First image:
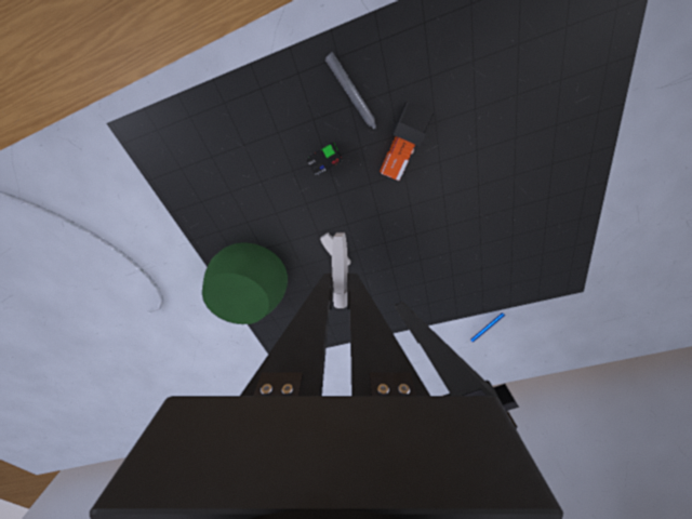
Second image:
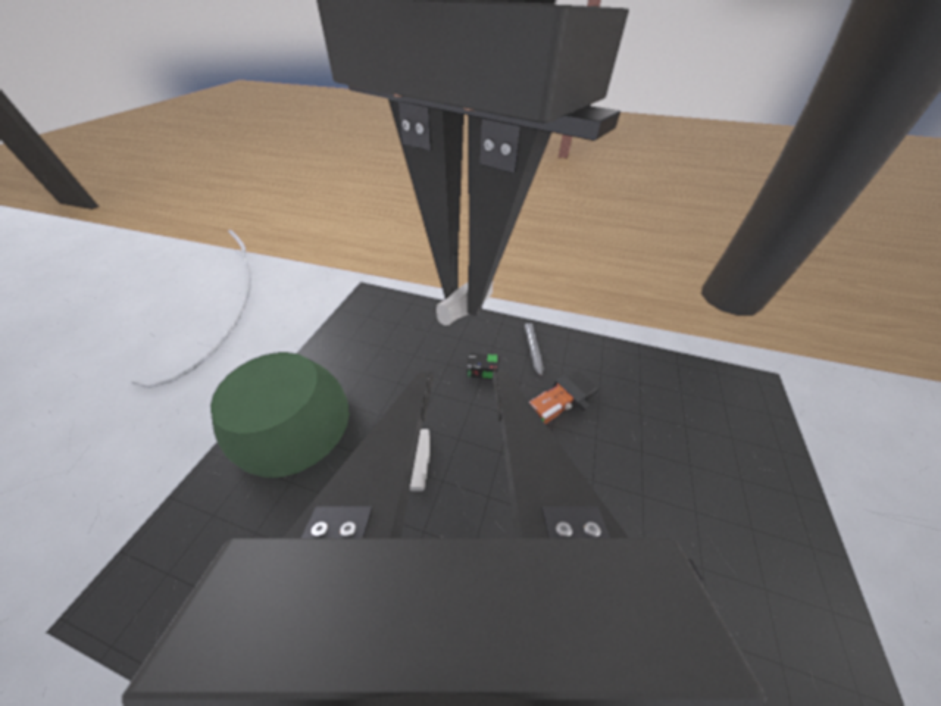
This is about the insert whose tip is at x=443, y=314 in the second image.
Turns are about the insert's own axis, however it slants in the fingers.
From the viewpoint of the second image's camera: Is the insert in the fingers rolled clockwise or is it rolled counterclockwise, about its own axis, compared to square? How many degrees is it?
9° counterclockwise
